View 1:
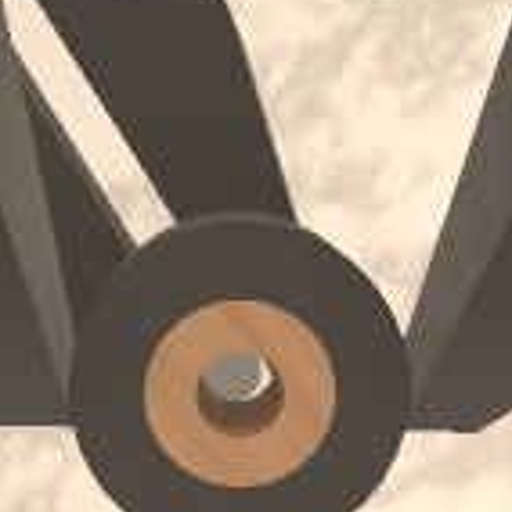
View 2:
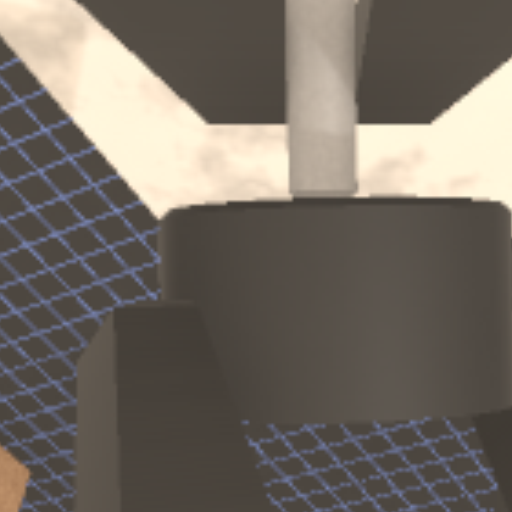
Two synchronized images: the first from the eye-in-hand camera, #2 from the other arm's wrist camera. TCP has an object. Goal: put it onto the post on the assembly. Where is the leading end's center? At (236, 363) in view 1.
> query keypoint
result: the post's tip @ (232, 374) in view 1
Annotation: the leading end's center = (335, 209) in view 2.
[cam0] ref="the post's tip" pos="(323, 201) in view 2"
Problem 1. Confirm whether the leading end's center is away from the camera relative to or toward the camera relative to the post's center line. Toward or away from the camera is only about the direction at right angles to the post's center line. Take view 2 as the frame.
toward
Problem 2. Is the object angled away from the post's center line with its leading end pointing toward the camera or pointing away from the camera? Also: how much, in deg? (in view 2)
0°
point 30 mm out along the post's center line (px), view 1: (237, 433)
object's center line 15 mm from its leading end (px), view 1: (239, 388)
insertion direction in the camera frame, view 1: [-0.01, -0.30, 0.95]
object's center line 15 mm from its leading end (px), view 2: (338, 363)
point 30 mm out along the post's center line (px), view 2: (328, 509)
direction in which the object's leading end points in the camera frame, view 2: [-0.02, -1.00, 0.05]
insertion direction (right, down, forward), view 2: [-0.02, -1.00, 0.05]
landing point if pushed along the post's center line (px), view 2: (335, 200)
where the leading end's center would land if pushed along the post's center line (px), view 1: (236, 362)
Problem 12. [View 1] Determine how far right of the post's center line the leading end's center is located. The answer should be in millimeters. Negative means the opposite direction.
0
